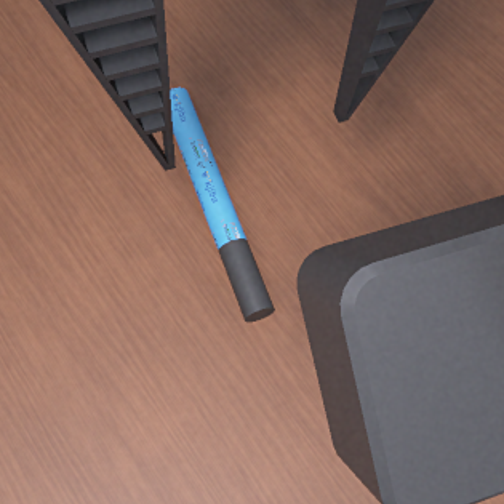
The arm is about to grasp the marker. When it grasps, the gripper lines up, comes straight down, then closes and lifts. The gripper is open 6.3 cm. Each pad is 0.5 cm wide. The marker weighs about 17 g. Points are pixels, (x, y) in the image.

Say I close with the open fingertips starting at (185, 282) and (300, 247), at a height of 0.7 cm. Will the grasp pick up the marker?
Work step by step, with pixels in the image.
Way in: clear.
The fingers overlap it by 0.9 cm from their tips.
Width at the pads: 1.5 cm
Once gripped, the pads press on it head-on.
Weight: about 17 g
Center of mass: (214, 198), 4.1 cm horizontally from the middle of where it's gripped
The pads can hold that.
Answer: Yes
